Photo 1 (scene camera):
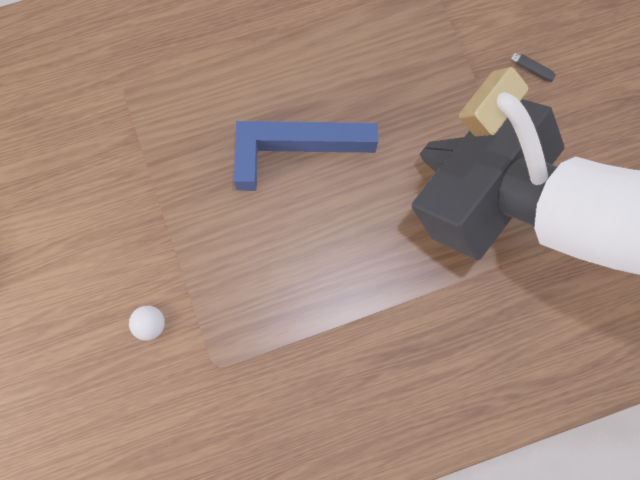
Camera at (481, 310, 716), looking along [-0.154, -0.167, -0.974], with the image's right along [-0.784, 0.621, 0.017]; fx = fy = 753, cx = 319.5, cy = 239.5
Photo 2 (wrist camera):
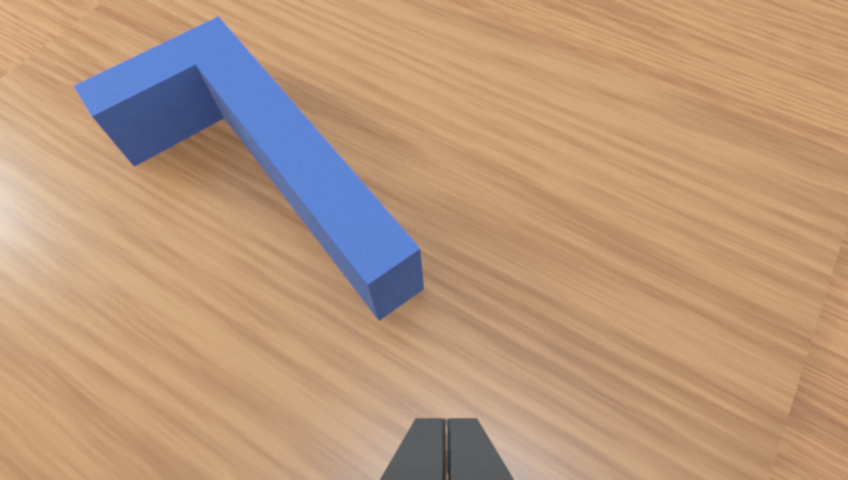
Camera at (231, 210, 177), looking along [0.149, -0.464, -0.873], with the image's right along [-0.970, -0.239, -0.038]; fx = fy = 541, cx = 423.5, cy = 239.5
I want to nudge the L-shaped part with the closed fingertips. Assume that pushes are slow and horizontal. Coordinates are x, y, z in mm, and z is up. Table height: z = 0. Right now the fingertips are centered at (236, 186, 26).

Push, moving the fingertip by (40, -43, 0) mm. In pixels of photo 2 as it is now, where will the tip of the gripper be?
(352, 261)

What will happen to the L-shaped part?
It slides along with almost no turn.
